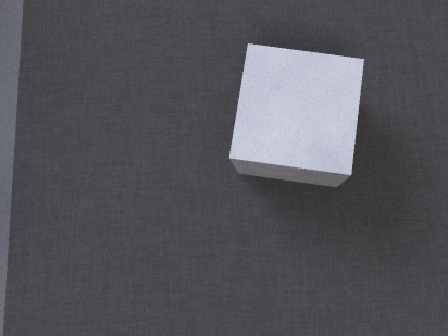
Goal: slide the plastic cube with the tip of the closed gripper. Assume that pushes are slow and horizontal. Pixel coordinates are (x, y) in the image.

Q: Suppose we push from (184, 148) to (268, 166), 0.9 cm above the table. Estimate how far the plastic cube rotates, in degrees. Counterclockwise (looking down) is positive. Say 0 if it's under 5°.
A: 23
